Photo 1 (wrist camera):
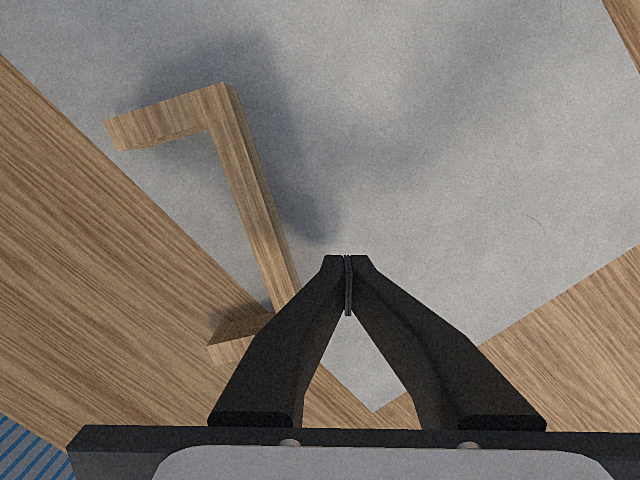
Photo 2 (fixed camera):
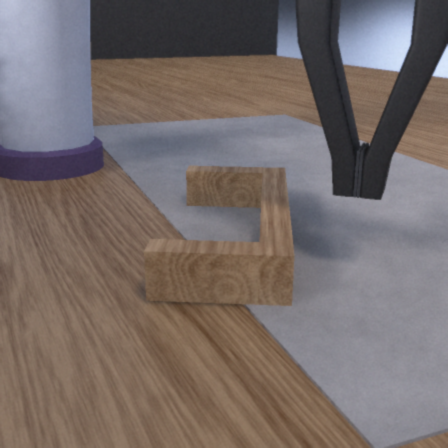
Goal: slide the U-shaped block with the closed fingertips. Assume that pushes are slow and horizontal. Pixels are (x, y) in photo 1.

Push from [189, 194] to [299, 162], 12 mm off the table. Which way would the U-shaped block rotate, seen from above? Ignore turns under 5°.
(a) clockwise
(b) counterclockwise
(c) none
a
